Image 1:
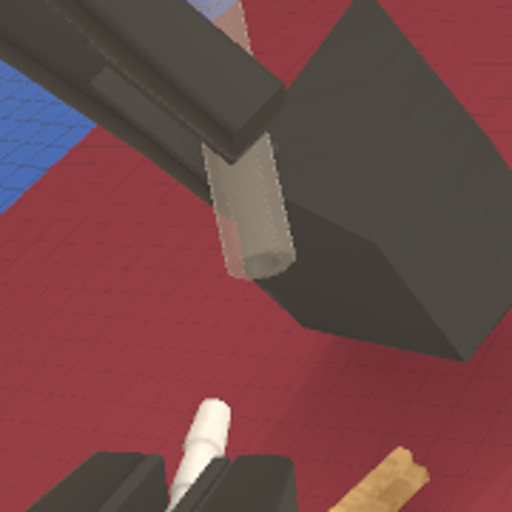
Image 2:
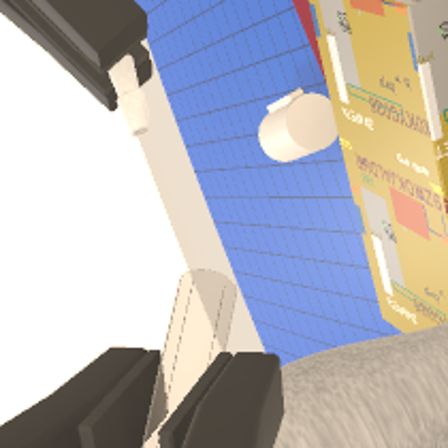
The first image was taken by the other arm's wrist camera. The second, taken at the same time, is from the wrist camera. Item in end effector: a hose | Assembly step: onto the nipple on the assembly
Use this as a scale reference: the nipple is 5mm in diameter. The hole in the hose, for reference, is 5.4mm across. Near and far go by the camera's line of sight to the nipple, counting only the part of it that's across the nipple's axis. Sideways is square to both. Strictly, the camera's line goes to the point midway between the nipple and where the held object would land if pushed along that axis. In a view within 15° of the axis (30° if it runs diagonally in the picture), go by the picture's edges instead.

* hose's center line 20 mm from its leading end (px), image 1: (235, 139)
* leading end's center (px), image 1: (261, 265)
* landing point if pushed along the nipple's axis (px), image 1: (213, 421)
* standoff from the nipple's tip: 29.8 mm
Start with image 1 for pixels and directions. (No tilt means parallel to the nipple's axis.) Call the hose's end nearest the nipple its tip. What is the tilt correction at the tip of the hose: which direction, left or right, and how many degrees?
Left, 28°
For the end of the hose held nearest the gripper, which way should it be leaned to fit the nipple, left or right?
right
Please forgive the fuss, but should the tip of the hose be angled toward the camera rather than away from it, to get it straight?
Yes
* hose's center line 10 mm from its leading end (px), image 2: (197, 337)
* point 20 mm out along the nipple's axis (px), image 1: (249, 301)
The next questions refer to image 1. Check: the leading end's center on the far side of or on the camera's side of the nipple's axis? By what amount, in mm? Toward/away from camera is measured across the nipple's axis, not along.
2.2 mm to the far side
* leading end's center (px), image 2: (208, 285)
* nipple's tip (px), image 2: (141, 131)
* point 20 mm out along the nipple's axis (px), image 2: (177, 236)
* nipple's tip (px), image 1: (215, 410)
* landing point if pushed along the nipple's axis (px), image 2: (152, 126)
